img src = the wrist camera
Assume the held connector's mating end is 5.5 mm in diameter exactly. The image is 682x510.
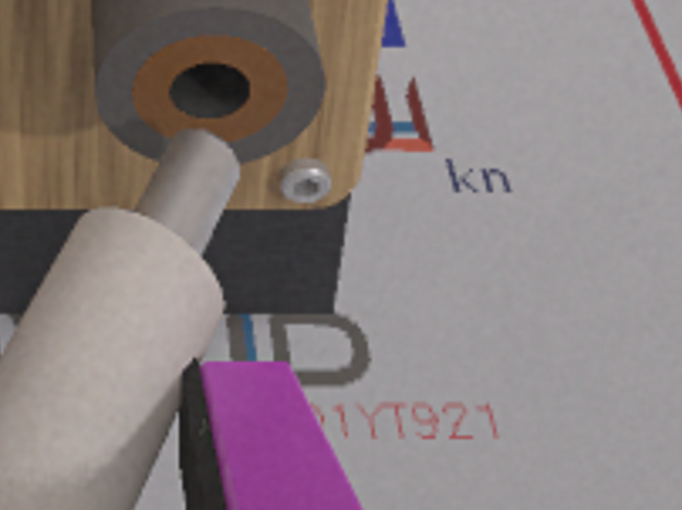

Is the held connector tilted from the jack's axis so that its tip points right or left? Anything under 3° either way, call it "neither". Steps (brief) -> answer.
Tip at [210, 149]
20 mm back along its center line: [88, 385]
If it were straight, that would be at [243, 418]
The difference has a component of 151.1 px left
At about 15.69 px/mm, that's 151.1 / 15.69 = 9.6 mm
Its back end leans asin(9.6 / 20) = 29° that way, so its tip points right
Final answer: right
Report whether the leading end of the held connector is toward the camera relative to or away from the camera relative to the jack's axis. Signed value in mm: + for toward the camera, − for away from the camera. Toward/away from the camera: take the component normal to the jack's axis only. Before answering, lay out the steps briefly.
Tip at [210, 149], jack at [209, 90]
Gap along the axis ≈ 3.6 mm
Pushed straight in, it lands at [205, 110]
Its miss has a component of 18.7 px away from the camera
Scale that way ≈ 9.12 px/mm
Offset = 18.7 / 9.12 = 2.1 mm
Final answer: -2.1
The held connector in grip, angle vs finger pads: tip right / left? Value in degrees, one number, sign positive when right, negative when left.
29
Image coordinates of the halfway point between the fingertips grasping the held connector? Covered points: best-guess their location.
[33, 406]
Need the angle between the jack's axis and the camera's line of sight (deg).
50°
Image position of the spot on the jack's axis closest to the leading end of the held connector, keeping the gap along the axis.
[214, 129]
